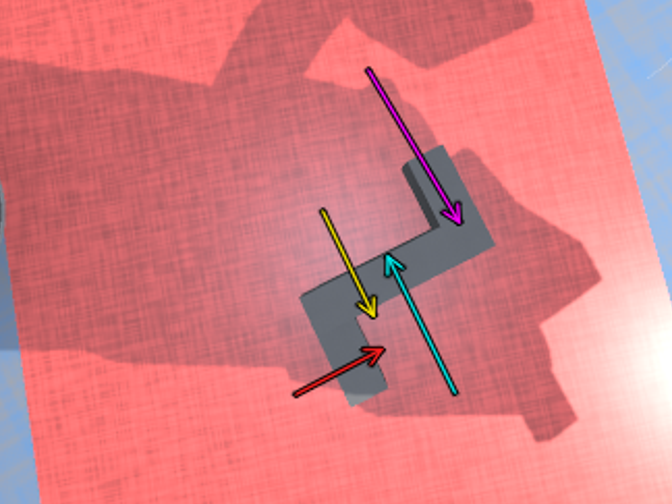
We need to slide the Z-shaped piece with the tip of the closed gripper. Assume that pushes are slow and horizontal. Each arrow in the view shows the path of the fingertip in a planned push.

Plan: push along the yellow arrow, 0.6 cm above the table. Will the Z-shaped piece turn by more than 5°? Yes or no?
Yes
